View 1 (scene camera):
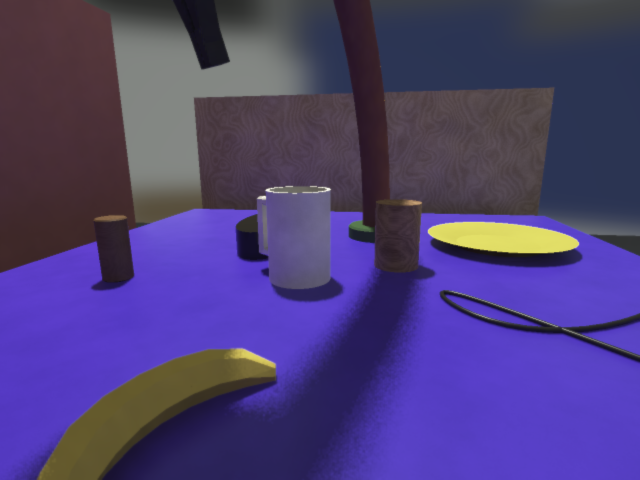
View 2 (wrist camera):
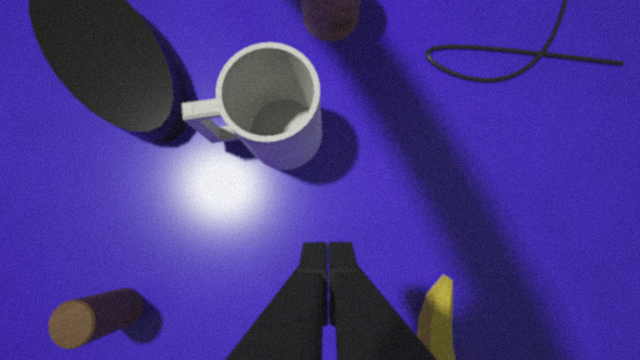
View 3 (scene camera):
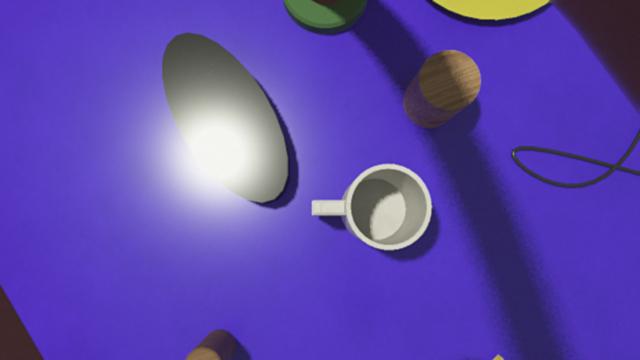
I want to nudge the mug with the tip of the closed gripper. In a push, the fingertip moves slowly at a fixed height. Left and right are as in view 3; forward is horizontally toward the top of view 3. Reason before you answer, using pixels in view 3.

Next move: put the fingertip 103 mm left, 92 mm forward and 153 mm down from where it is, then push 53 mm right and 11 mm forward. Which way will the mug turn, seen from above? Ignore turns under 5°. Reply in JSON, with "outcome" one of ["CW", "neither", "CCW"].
Center of mass: [372, 208]
Path: [294, 226] to [353, 213]
Looking along the push, its line passes 1 mm right of the center of mass.
That leaves almost no lever to turn it.
Answer: {"outcome": "neither"}
